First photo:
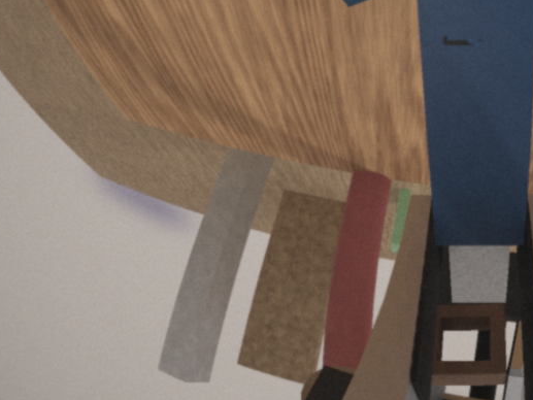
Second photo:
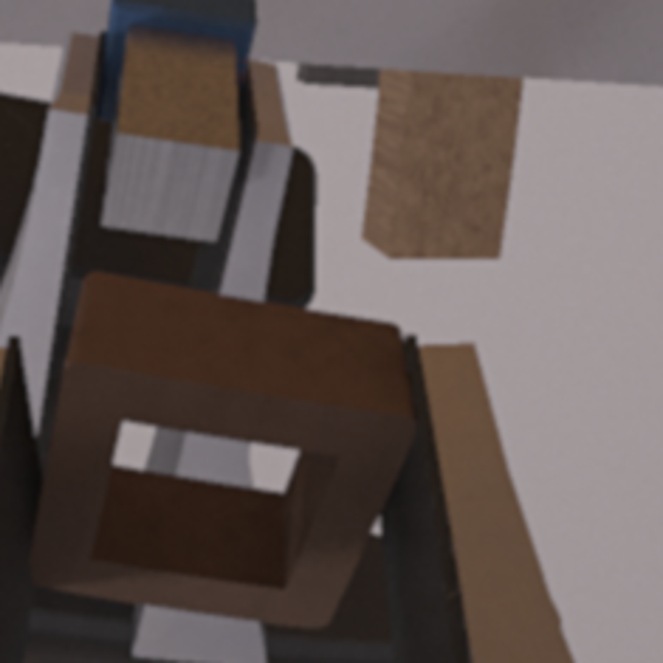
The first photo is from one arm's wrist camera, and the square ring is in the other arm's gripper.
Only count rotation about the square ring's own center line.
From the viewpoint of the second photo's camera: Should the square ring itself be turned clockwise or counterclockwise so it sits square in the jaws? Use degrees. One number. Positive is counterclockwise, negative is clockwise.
12
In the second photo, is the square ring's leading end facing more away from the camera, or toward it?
Away
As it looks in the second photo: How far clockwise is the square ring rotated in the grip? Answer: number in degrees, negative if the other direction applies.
12
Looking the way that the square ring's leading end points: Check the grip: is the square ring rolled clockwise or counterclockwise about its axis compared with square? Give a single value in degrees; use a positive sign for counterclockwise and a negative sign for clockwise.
-12
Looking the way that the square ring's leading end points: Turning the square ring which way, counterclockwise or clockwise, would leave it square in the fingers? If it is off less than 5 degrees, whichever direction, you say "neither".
Counterclockwise
